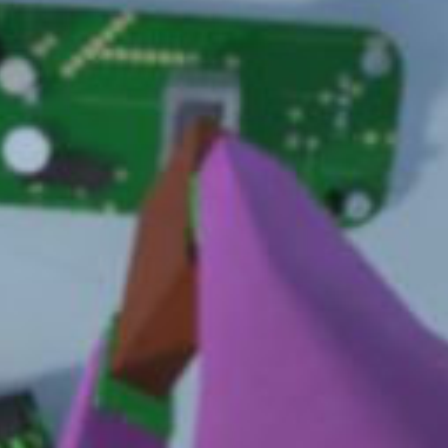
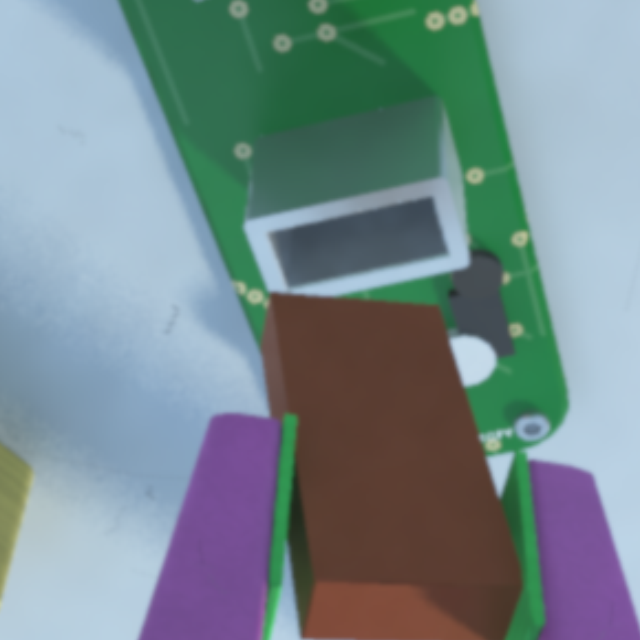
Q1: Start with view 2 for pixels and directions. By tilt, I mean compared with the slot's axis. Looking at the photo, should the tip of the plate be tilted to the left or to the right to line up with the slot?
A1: To the right.

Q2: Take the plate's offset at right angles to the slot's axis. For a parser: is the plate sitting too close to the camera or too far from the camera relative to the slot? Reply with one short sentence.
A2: It is too far from the camera.

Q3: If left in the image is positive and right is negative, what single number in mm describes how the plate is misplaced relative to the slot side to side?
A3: +1 mm

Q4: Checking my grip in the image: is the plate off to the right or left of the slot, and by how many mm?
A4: Left, 1 mm

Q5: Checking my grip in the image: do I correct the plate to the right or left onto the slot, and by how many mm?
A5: Right, 1 mm

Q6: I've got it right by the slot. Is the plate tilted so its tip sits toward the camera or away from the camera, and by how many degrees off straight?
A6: Tip away from the camera, 3°

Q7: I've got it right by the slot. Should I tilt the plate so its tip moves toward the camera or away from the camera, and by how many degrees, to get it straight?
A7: Tip toward the camera, 3°

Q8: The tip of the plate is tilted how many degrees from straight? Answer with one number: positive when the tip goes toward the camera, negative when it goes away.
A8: -3°

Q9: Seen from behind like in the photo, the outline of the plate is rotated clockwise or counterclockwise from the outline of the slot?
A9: clockwise
